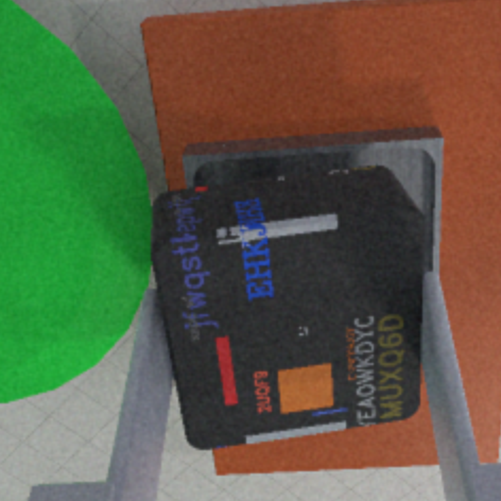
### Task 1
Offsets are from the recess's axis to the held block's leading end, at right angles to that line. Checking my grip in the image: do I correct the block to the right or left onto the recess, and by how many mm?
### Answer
Right, 8.7 mm
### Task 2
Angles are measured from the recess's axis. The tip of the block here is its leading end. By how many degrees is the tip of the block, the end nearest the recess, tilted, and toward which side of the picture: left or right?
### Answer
9° to the left
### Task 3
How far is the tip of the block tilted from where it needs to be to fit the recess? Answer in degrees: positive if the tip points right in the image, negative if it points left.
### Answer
-9°
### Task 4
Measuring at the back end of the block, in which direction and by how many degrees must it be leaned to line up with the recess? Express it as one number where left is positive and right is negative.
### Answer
+9°
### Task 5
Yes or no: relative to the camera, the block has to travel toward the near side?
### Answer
No
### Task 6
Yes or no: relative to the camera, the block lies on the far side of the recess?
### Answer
No
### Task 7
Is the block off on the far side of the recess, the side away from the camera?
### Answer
No
